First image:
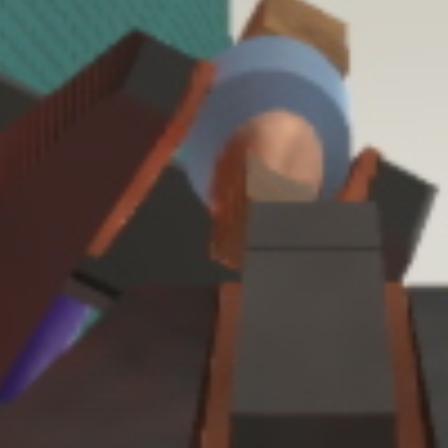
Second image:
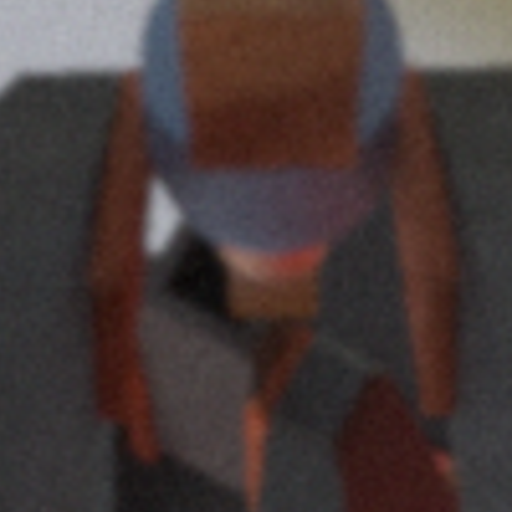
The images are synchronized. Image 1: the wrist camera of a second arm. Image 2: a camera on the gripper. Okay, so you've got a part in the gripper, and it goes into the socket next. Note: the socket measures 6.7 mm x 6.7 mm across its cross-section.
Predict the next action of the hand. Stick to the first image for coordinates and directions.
Roll the part 29 degrees clockwise, as seen from its rear end. Move the part 4 mm right. Then push it straight in.

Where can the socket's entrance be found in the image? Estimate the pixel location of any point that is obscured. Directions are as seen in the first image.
x=313, y=261

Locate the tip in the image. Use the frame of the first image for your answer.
x=261, y=243

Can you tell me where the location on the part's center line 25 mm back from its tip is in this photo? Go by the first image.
x=268, y=145

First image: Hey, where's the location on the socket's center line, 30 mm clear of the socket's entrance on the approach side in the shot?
x=313, y=143

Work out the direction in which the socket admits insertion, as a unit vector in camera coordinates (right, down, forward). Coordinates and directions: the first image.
[0.00, 0.29, -0.96]

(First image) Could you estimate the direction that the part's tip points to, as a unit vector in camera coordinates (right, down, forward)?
[0.00, 0.29, -0.96]

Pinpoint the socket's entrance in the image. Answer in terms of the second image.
x=222, y=271

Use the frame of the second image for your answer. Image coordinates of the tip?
x=274, y=277

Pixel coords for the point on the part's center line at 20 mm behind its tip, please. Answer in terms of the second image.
x=273, y=161

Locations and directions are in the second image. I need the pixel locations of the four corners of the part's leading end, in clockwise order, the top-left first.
x=232, y=238, x=315, y=237, x=317, y=316, x=232, y=317

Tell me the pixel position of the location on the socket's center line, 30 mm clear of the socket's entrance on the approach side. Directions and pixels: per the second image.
x=210, y=90

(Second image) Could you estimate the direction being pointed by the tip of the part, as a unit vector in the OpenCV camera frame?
[0.01, 0.51, 0.86]

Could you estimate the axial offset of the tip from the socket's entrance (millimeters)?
3 mm

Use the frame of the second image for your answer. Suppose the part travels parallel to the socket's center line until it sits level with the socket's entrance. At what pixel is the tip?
x=274, y=291

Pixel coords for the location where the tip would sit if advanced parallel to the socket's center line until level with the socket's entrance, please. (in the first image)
x=260, y=256
